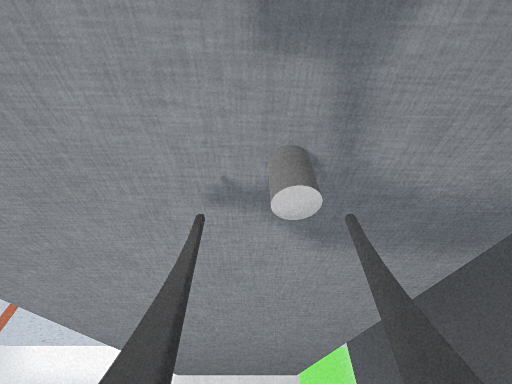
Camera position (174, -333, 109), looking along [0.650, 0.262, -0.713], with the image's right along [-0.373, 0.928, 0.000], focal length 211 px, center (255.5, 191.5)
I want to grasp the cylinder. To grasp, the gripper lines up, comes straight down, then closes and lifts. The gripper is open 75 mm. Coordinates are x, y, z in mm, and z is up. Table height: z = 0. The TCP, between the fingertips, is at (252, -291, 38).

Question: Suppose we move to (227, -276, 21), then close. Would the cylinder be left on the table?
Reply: Yes.

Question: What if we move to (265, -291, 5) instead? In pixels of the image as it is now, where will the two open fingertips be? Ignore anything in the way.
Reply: (208, 190) and (317, 190)

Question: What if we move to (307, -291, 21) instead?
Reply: (192, 241) and (291, 241)
